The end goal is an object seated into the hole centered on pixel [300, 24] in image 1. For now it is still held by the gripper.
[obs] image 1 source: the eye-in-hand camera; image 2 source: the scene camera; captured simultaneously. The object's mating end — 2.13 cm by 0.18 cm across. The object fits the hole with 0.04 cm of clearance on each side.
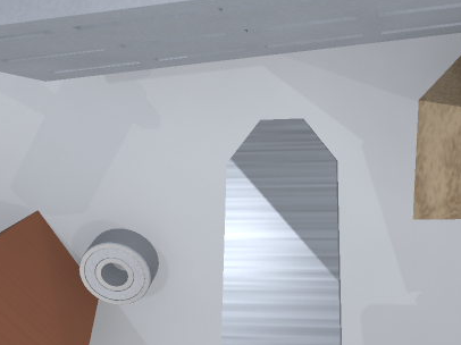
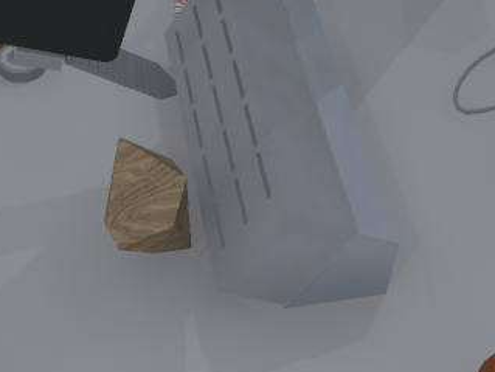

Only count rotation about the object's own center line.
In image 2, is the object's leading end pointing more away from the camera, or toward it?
Away
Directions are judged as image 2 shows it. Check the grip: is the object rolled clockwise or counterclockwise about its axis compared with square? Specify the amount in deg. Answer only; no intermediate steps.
Counterclockwise, 10°
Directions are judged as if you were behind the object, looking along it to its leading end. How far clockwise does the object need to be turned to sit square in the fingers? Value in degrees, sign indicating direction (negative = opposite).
10
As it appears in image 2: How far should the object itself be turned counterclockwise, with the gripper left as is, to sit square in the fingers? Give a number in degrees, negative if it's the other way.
-10
